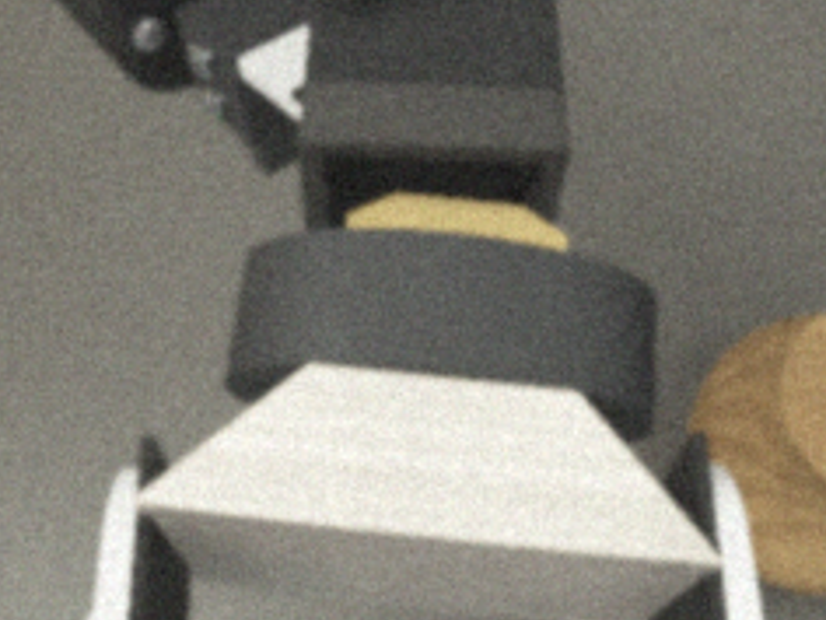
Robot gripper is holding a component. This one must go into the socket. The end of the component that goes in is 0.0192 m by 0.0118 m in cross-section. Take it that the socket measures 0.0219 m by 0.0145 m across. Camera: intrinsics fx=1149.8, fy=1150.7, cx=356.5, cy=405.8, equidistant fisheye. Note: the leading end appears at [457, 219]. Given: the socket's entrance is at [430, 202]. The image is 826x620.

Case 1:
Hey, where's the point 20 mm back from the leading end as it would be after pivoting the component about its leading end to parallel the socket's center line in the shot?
[458, 412]
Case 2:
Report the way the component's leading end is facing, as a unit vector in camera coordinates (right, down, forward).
[0.12, -0.93, 0.35]
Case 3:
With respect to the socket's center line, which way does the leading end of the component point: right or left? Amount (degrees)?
5.0° right
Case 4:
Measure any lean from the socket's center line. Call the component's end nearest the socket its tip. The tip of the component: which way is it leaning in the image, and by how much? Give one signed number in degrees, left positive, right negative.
-5.0°
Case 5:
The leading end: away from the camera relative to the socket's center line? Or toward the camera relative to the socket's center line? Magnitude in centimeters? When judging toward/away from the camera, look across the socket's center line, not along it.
0.70 cm toward
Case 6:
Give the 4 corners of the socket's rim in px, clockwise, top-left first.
[321, 155], [545, 163], [528, 246], [325, 239]
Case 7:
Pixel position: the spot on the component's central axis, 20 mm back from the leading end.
[438, 419]
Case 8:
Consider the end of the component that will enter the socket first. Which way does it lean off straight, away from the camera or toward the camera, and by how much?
Toward the camera, 5.4°
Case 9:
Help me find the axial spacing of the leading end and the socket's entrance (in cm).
0.71
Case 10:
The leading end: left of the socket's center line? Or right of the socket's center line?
Right
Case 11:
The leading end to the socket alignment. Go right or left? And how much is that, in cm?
0.26 cm left
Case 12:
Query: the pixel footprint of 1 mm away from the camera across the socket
5.8
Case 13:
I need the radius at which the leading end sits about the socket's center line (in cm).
0.75
